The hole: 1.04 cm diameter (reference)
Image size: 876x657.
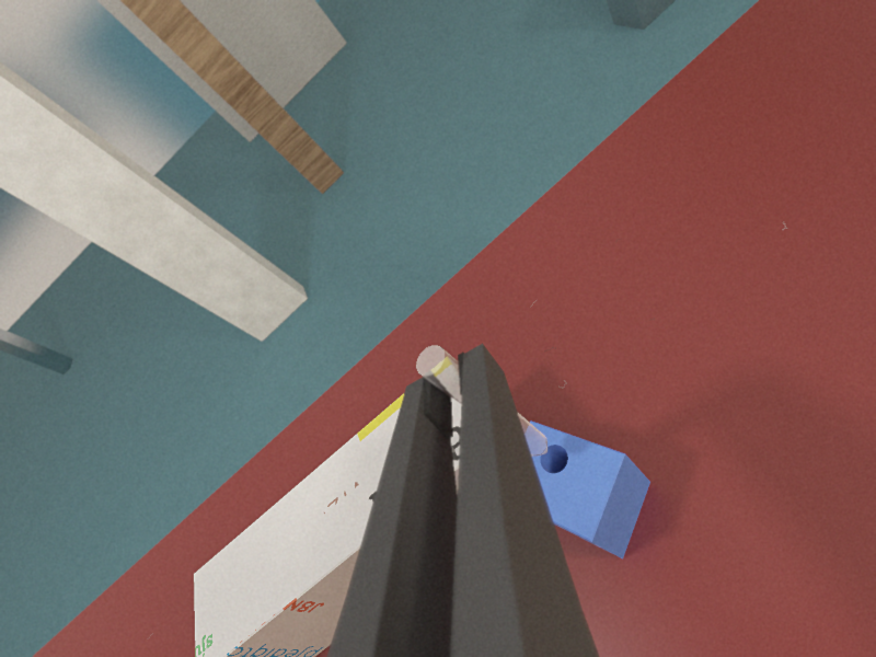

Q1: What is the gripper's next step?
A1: It's lined up and straight, so slide it straight in.
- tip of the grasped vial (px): (544, 451)
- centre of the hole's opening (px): (553, 458)
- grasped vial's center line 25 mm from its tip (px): (512, 426)
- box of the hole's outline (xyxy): [540, 444, 568, 473]
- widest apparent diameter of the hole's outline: 29 px
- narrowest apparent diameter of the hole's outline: 27 px
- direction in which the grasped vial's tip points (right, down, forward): [0.55, 0.48, 0.69]
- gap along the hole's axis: 7.5 mm
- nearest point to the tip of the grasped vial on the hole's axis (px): (545, 452)
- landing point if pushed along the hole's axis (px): (552, 457)
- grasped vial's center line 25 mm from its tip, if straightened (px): (512, 426)
